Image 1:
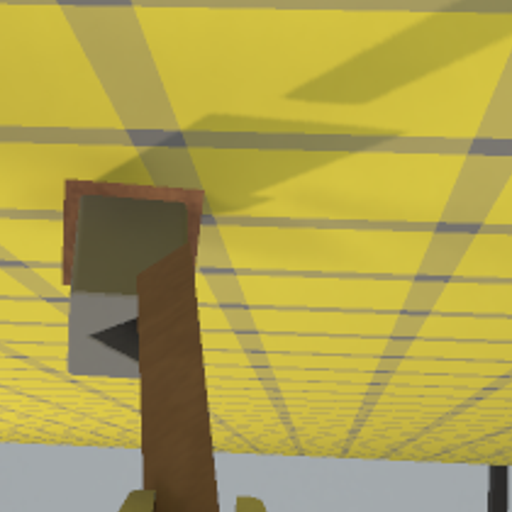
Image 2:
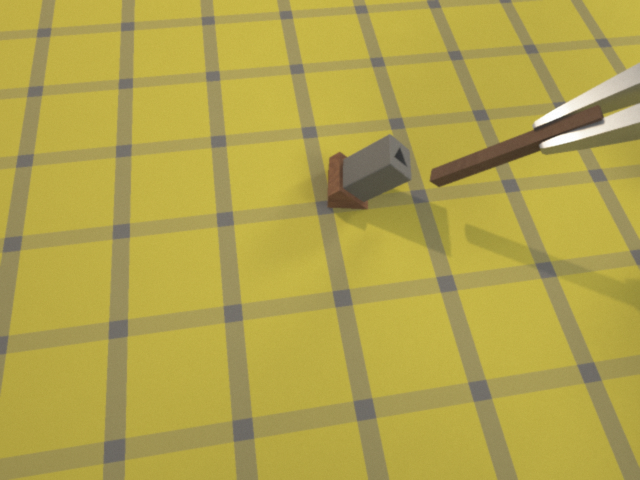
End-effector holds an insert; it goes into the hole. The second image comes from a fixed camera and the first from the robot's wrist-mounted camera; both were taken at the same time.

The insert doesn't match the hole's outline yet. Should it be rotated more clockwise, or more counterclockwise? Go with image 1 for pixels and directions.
It should be rotated more clockwise.

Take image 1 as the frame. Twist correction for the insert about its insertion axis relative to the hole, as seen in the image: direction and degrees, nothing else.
clockwise 11°

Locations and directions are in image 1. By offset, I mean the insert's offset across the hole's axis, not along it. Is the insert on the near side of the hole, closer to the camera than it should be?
Yes

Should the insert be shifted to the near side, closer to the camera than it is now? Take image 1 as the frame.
No

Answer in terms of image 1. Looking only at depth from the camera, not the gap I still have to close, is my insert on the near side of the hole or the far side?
It's on the near side.

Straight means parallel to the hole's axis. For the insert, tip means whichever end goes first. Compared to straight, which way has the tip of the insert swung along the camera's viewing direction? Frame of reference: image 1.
Away from the camera

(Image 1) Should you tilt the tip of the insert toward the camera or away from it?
toward

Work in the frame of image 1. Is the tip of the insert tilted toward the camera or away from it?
away

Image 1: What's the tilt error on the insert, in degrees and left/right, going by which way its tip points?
2° left

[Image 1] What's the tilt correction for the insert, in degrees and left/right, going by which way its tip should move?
2° right

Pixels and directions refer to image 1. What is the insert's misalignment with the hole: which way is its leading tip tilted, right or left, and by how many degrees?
Left, 2 degrees

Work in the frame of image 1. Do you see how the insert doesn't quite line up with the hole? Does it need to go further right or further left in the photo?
It needs to go further left.

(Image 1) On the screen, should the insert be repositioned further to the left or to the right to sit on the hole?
It should be repositioned further to the left.
